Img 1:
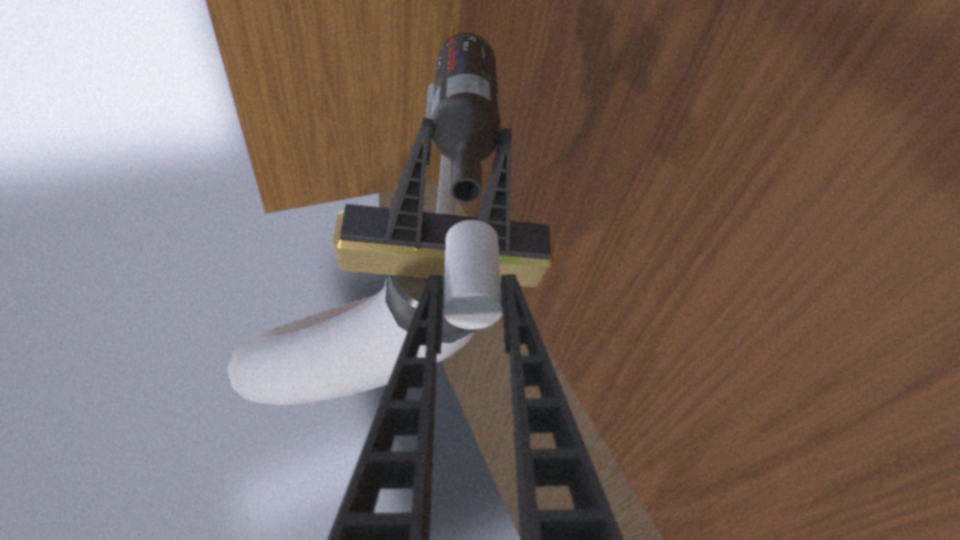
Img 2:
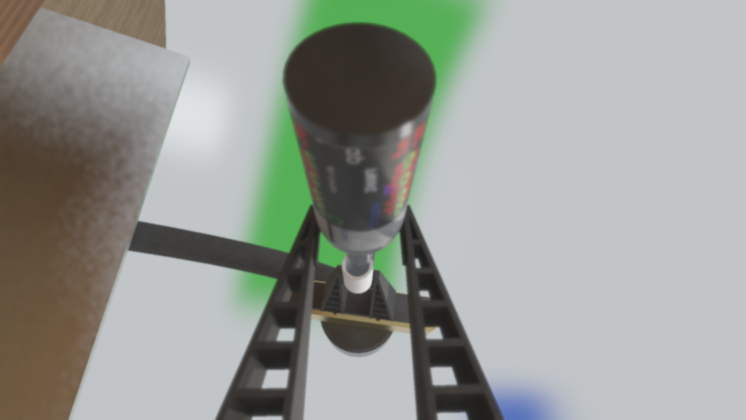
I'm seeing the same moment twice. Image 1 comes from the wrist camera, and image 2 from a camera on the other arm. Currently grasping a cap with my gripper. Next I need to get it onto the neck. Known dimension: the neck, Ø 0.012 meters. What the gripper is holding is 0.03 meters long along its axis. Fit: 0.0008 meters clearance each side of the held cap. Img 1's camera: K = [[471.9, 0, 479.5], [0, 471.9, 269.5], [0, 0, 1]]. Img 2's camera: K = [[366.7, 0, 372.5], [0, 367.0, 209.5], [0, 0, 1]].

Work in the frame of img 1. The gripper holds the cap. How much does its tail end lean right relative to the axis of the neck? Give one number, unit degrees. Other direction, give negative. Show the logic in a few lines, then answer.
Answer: Leading end at [472, 238]
20 mm back along its center line: [472, 285]
If it were straight, that would be at [472, 285]
The difference has a component of 0.0 px left
At about 3.35 px/mm, that's 0.0 / 3.35 = 0.0 mm
Its tail end leans asin(0.0 / 20) = 0° that way
So: 0
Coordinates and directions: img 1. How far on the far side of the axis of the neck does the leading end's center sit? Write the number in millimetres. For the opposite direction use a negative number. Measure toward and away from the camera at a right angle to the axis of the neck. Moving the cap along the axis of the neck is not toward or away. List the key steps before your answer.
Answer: Img 1: leading end at [472, 238], neck at [466, 191]
Img 2: leading end at [357, 264], neck at [360, 252]
Let g be the gap along the axis, d the offset away from img 1's camera, and s the offset to the right in img 1
s ≈ 2.0 mm
In img 1 it looks 15.4 mm out along the axis: 0.62 g + 0.78 d - 0.01 s = 15.4
In img 2 it looks 6.2 mm out along the axis: 0.33 g + 0.93 d - 0.13 s = 6.2
Solving: g = 29.1 mm, d = -3.4 mm
So: -3.4
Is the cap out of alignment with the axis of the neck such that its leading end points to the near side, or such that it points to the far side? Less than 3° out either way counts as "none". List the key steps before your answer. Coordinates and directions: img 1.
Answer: Leading end at [472, 238]
20 mm back along its center line: [472, 285]
If it were straight, that would be at [472, 285]
The difference has a component of 0.0 px to the near side
At about 2.16 px/mm, that's 0.0 / 2.16 = 0.0 mm
Its tail end leans asin(0.0 / 20) = 0° that way
So: none
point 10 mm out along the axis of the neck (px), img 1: [466, 208]
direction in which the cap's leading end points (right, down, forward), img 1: [-0.02, -0.74, 0.67]
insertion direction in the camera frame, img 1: [-0.02, -0.74, 0.67]
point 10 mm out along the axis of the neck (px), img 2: [360, 259]
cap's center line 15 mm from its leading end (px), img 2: [357, 272]
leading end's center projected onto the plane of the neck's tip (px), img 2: [357, 245]
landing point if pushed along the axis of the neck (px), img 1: [471, 183]
